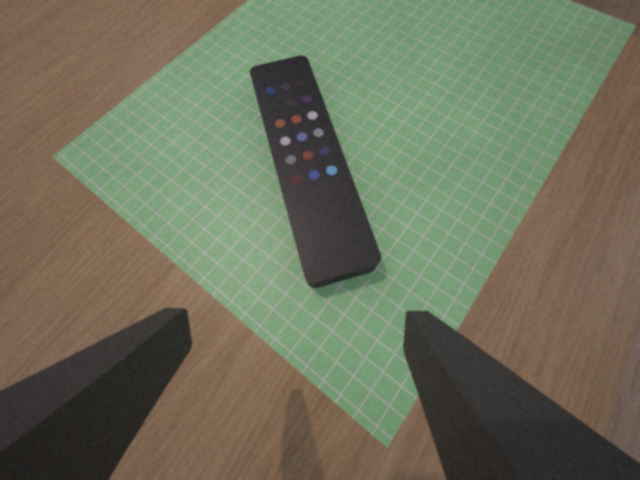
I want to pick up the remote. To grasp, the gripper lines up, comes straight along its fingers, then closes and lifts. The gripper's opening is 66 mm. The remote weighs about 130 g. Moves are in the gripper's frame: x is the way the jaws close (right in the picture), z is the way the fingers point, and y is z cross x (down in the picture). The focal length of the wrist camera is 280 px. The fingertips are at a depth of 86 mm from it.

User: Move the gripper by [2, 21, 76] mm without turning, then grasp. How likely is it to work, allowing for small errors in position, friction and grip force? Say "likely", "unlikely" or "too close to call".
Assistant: unlikely

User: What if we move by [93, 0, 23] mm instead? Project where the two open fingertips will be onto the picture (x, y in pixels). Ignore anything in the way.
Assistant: [459, 295] and [638, 296]
